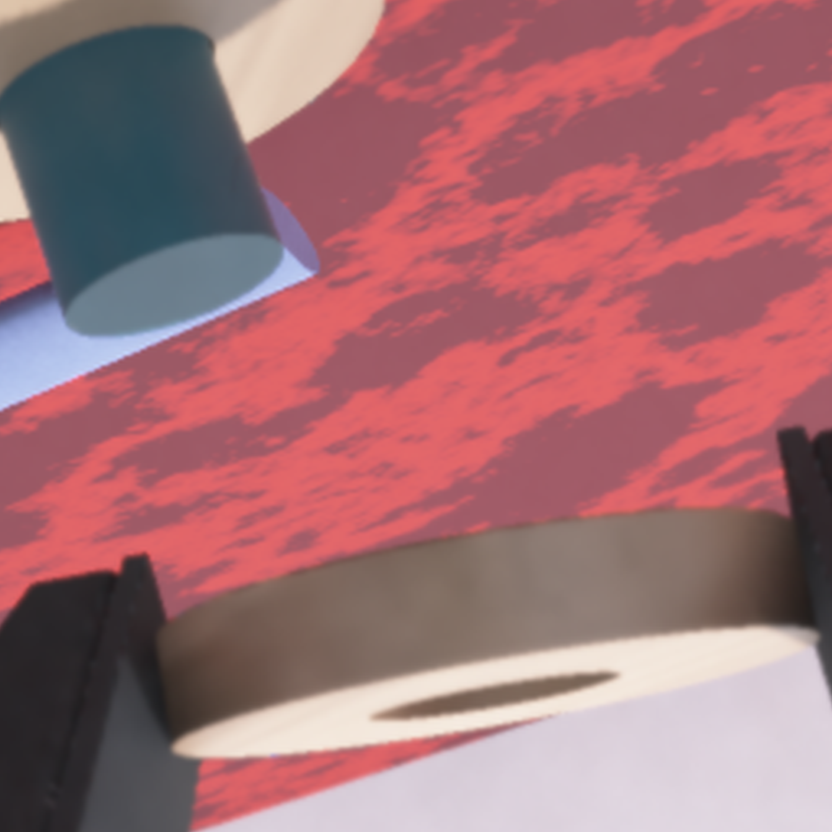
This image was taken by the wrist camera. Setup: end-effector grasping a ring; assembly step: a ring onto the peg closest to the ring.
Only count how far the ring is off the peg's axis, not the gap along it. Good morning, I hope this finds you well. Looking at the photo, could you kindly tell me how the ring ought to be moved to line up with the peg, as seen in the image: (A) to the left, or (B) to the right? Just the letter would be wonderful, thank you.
A

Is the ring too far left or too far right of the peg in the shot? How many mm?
Right, 11.4 mm

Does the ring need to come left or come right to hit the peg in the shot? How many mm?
Left, 11.4 mm

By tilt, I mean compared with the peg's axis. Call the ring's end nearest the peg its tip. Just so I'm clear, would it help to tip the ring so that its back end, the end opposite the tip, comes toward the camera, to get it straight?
Yes

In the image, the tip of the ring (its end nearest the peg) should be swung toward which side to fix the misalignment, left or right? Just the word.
left

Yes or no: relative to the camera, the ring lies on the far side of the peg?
No

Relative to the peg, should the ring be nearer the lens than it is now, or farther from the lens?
Farther
